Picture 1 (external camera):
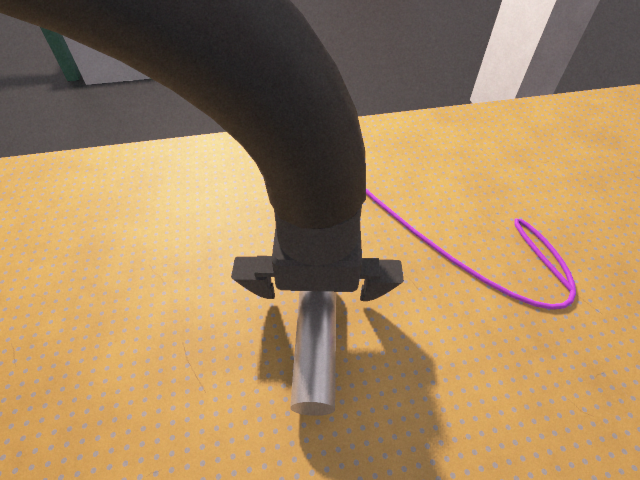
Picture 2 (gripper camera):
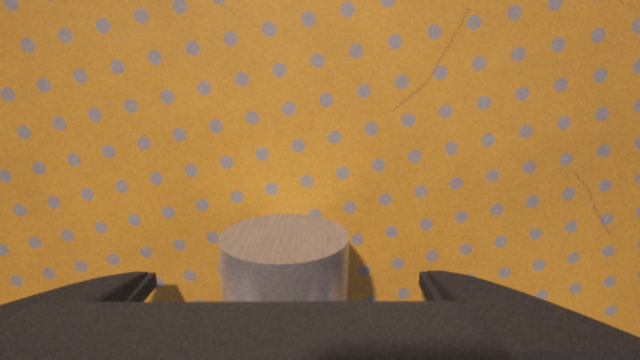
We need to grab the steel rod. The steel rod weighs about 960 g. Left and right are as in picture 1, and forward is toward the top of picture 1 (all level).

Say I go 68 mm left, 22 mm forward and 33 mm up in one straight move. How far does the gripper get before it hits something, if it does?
About 28 mm
